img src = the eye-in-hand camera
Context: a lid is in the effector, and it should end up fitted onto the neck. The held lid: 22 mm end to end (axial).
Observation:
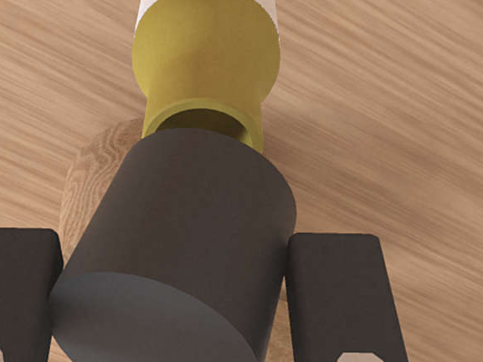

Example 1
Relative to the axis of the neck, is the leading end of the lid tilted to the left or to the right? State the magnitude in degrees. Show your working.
Leading end at (206, 197)
20 mm back along its center line: (155, 332)
If it were straight, that would be at (201, 340)
The difference has a component of 47.1 px to the left
At about 9.61 px/mm, that's 47.1 / 9.61 = 4.9 mm
Its tail end leans asin(4.9 / 20) = 14° that way, so its leading end points to the right
Answer: right, 14°
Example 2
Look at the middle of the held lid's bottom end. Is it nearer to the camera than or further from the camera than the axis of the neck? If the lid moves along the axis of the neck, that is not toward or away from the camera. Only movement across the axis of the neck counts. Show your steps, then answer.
Leading end at (206, 197), neck at (201, 147)
Gap along the axis ≈ 10.5 mm
Pushed straight on, it lands at (208, 142)
Its miss has a component of 5.4 px nearer to the camera
Scale that way ≈ 5.3 px/mm
Offset = 5.4 / 5.3 = 1.0 mm
Answer: nearer
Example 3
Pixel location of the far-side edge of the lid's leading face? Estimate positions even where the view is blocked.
(204, 256)
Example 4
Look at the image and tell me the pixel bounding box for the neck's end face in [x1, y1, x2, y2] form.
[141, 99, 263, 190]
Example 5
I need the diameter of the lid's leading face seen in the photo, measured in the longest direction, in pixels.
183 px
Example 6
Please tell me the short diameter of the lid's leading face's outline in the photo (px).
122 px
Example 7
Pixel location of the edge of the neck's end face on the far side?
(200, 190)
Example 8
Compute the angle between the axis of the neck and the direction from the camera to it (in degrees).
42°
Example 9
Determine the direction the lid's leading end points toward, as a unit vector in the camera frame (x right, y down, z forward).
[0.30, -0.55, 0.78]
